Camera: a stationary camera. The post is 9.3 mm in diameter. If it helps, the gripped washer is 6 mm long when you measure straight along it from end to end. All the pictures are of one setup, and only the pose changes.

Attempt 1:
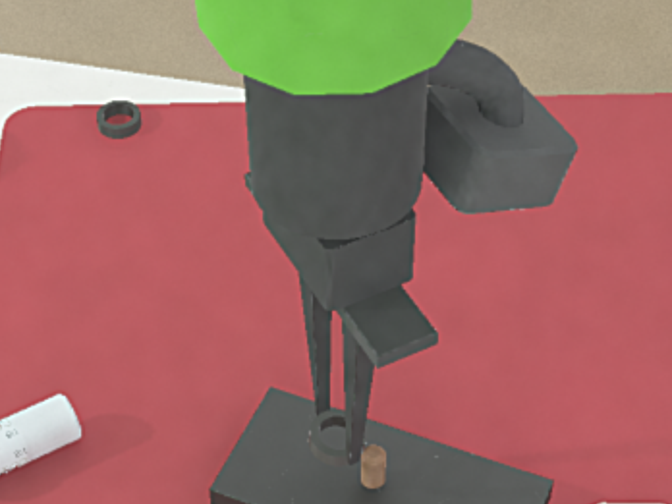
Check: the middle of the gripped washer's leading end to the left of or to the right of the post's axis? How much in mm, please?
left, 13.7 mm
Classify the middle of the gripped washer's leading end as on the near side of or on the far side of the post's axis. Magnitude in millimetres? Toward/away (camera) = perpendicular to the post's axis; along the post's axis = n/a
far side, 1.9 mm
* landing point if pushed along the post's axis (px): [336, 447]

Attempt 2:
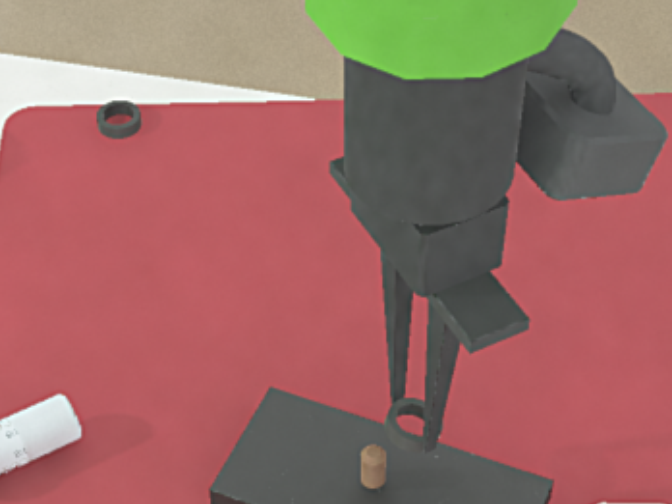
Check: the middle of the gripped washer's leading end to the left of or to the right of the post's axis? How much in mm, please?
right, 13.6 mm
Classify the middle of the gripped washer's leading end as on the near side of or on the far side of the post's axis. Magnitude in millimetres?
far side, 8.2 mm
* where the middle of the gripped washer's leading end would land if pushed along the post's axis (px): [410, 435]

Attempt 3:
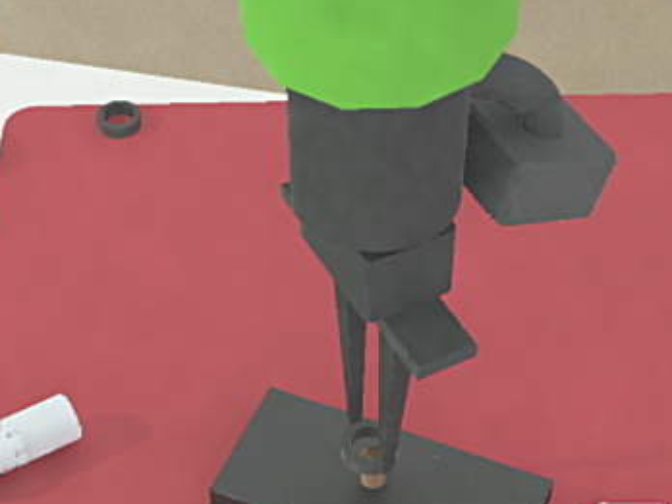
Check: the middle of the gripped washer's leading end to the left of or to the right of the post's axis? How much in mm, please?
left, 1.5 mm
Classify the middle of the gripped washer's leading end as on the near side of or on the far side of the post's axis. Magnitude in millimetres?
near side, 1.0 mm
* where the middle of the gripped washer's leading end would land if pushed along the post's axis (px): [369, 453]

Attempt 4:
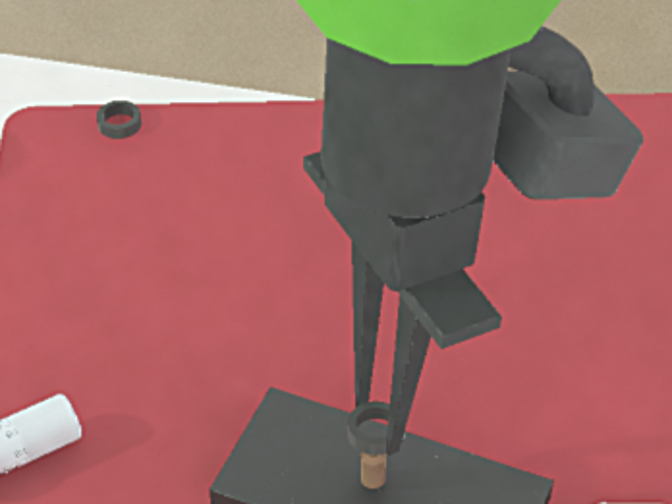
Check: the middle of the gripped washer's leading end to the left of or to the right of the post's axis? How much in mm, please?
right, 0.7 mm
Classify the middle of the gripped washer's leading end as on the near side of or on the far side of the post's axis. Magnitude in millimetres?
far side, 4.6 mm
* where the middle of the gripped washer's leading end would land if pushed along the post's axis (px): [375, 442]
